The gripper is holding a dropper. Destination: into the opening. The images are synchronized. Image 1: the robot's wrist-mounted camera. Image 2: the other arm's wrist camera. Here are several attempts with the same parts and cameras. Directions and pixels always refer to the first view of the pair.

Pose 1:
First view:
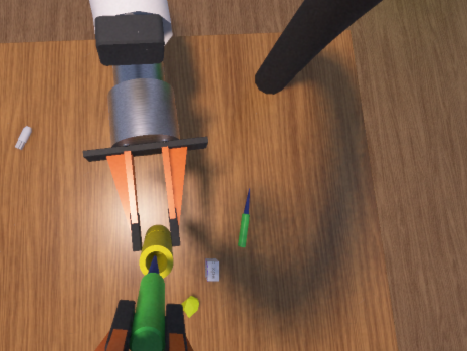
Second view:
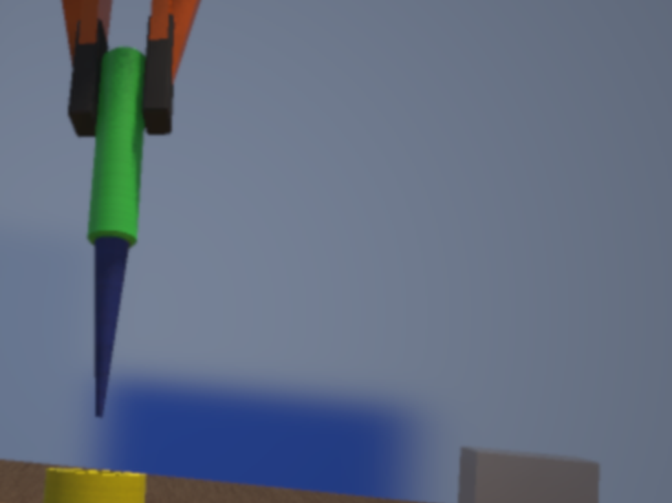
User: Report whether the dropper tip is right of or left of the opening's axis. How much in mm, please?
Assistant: Left, 1 mm

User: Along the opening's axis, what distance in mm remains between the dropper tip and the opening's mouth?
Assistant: 13 mm

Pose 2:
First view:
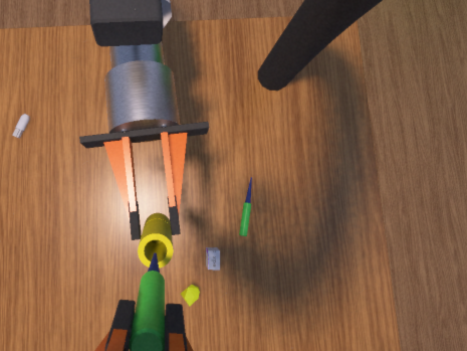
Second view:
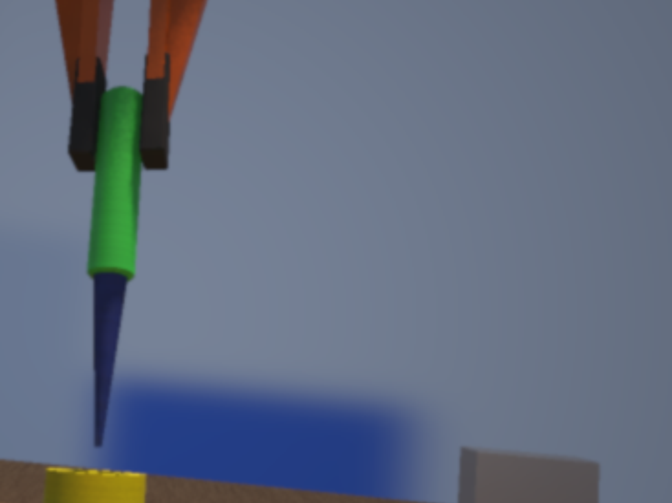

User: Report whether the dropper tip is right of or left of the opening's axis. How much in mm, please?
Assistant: 0 mm

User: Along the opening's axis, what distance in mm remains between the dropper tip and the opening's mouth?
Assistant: 6 mm

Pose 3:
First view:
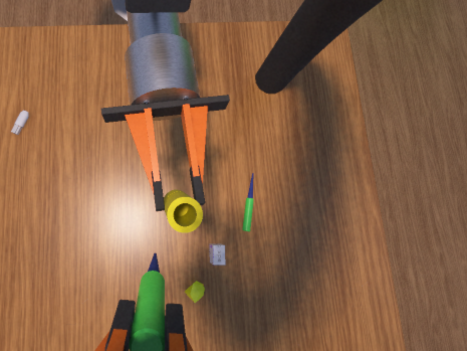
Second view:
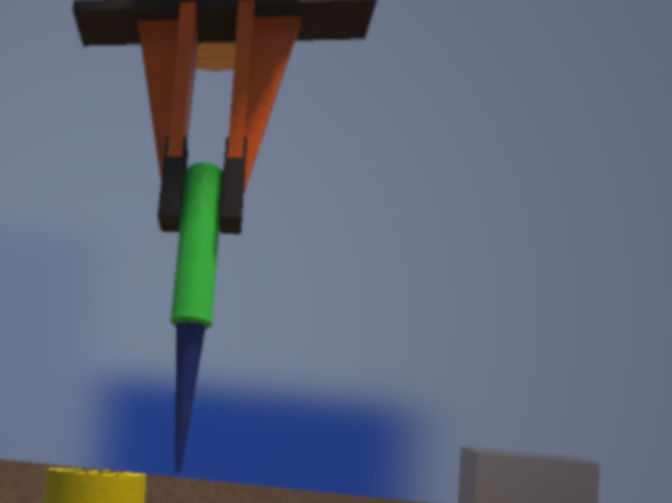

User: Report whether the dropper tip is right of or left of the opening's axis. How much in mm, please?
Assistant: Left, 21 mm

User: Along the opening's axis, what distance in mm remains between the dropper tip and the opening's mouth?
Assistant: 1 mm

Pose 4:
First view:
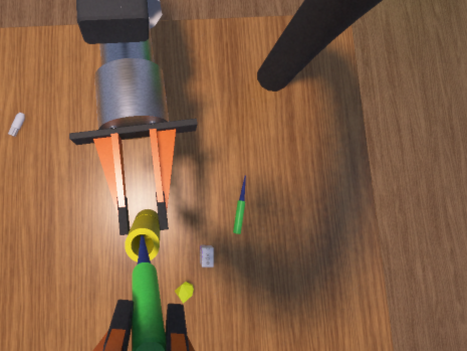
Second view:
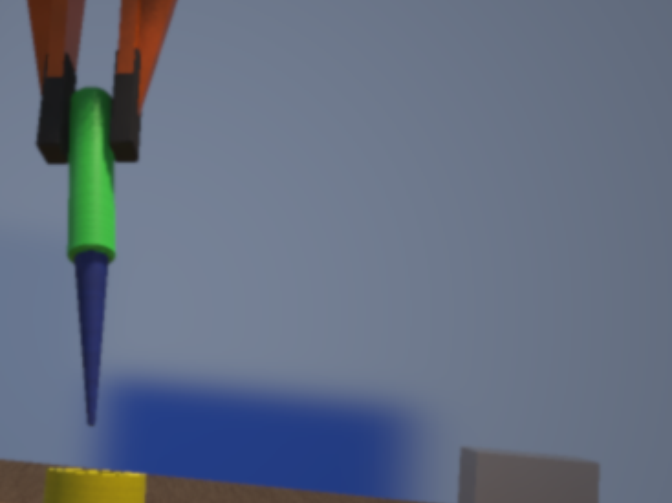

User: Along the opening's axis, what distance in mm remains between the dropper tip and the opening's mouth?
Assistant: 11 mm
